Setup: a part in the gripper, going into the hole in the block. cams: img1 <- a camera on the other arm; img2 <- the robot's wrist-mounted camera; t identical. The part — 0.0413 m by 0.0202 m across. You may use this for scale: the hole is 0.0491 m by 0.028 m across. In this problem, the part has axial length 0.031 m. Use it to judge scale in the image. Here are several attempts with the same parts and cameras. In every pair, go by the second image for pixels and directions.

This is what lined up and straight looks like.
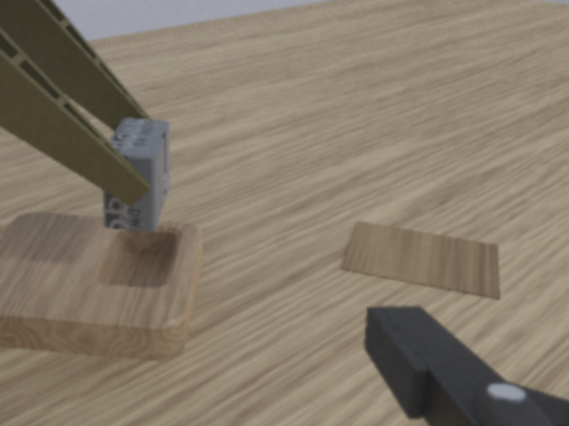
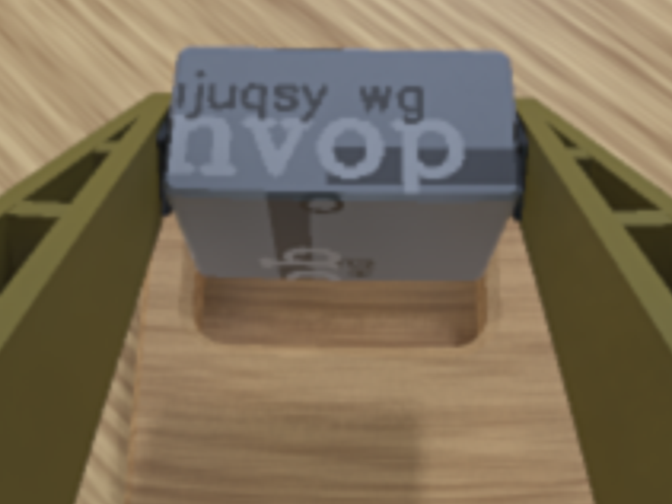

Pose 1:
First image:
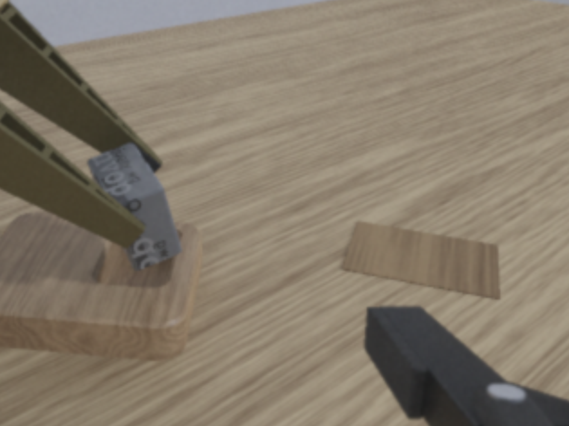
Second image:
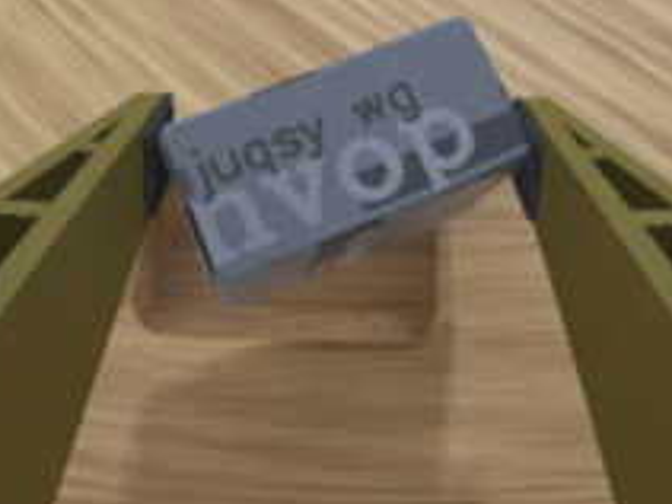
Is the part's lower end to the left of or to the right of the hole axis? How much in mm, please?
Right, 9 mm
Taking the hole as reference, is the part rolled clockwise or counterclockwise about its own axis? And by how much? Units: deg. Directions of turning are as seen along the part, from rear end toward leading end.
Counterclockwise, 26.2°
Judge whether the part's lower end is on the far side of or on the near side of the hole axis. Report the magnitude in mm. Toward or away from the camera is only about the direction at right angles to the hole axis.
Far side, 1 mm
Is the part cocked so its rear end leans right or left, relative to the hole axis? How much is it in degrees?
Right, 6.2°

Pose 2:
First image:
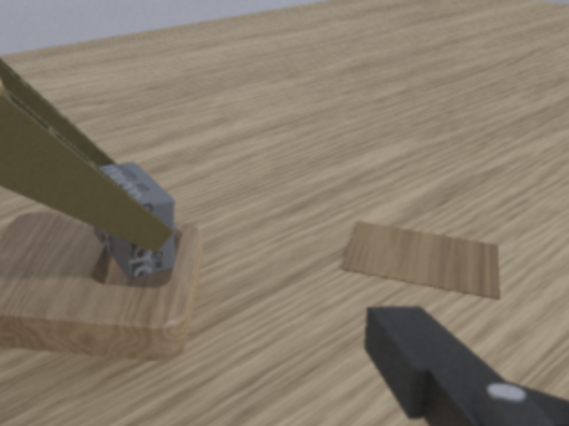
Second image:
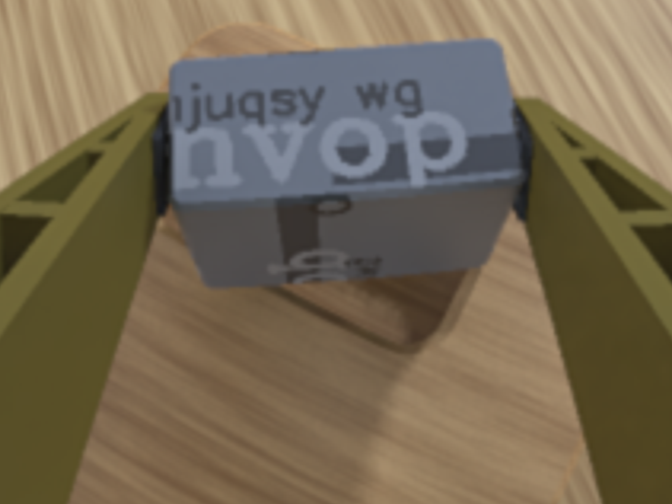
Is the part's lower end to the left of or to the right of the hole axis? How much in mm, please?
Right, 3 mm
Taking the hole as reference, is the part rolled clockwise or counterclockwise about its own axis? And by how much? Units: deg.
Counterclockwise, 32.4°
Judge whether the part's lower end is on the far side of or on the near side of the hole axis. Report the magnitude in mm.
Near side, 4 mm
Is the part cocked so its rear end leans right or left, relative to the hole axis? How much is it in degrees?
0.0°

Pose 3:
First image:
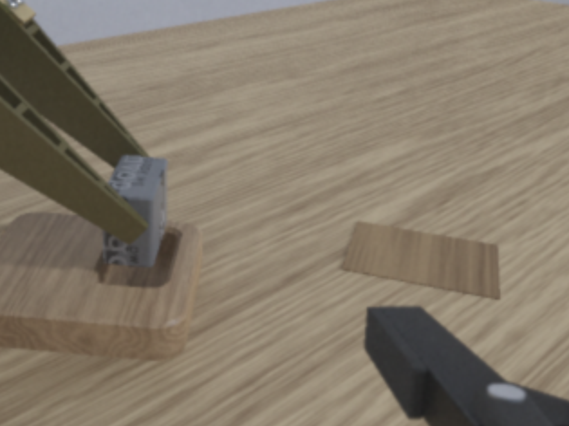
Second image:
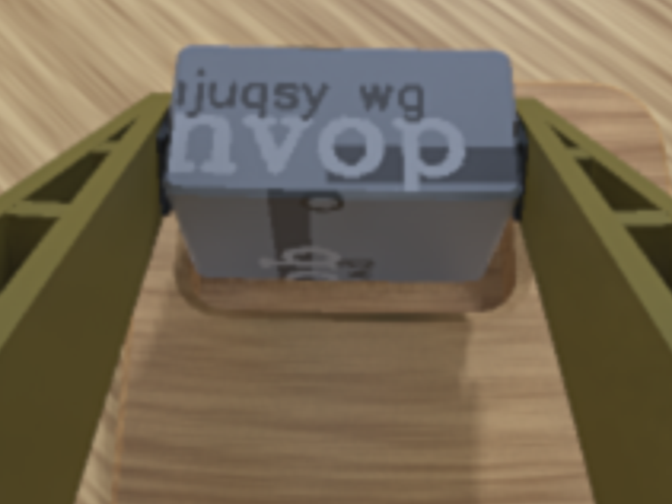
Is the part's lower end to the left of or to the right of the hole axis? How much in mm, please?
Left, 2 mm
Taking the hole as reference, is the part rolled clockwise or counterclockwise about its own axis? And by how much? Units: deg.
0.0°
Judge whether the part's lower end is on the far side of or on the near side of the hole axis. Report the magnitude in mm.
Near side, 1 mm
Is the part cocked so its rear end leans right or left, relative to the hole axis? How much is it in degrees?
Right, 0.2°

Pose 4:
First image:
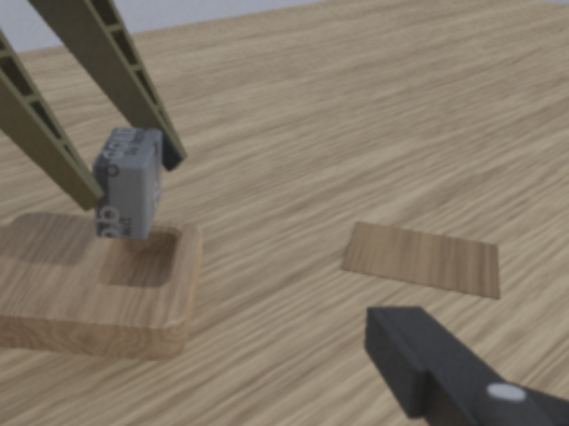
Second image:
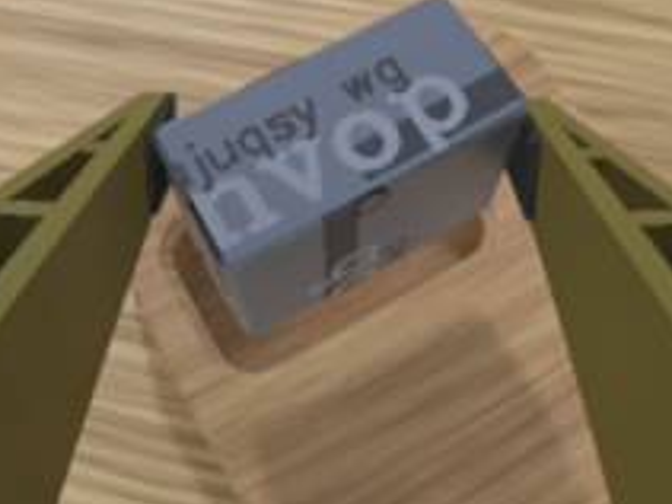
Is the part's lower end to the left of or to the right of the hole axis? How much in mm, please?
Right, 2 mm
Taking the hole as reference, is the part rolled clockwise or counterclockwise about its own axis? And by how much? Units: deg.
0.0°
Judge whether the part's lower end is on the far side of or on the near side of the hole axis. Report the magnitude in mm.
Near side, 3 mm
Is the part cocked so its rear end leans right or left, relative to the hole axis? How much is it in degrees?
Right, 0.1°
